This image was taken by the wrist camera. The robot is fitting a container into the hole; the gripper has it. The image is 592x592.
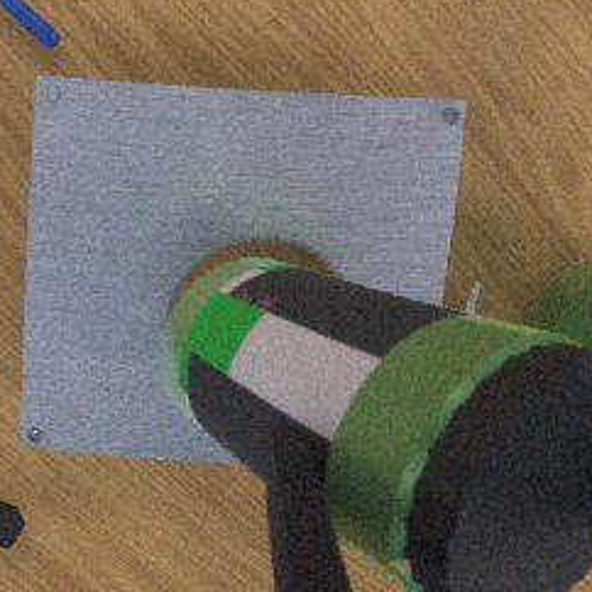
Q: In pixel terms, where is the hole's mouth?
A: (260, 324)
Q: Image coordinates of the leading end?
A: (243, 344)
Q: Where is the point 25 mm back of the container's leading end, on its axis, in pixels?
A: (281, 364)
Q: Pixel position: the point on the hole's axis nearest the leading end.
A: (265, 343)
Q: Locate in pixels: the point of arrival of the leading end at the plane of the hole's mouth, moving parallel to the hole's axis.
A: (239, 324)
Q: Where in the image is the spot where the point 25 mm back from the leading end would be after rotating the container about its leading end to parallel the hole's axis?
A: (250, 377)
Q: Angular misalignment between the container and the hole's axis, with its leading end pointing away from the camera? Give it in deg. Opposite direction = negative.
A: 2
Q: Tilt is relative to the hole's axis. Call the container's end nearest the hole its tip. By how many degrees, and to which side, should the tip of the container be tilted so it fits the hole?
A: 22° to the right
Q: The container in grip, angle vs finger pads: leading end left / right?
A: left
